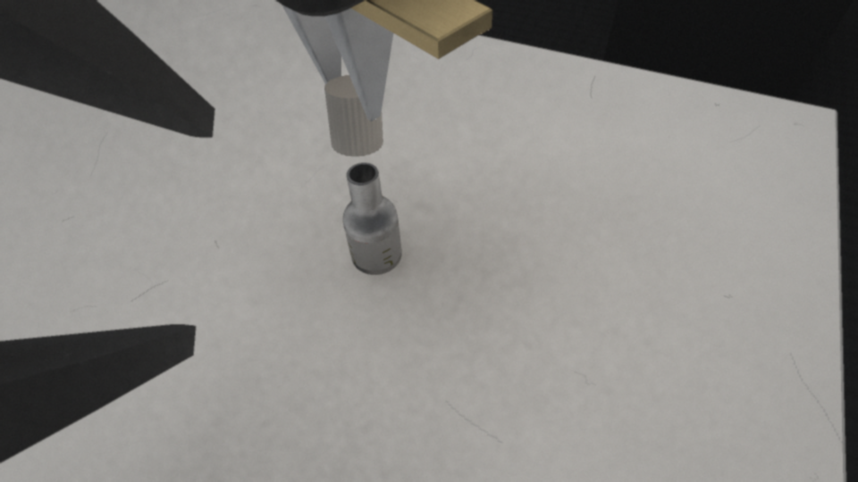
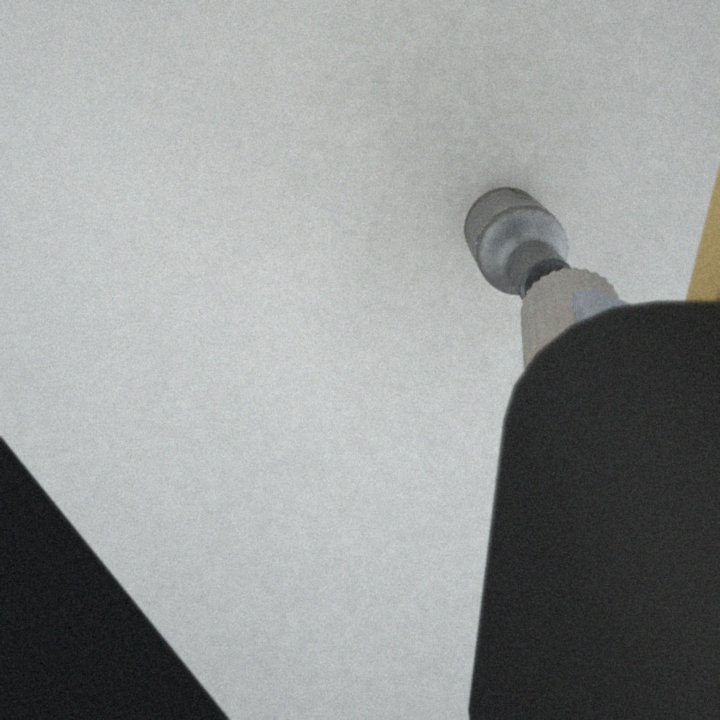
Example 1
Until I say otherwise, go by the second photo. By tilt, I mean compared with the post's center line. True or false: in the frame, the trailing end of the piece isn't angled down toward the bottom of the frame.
False
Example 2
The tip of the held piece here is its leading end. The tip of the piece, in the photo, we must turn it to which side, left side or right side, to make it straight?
left
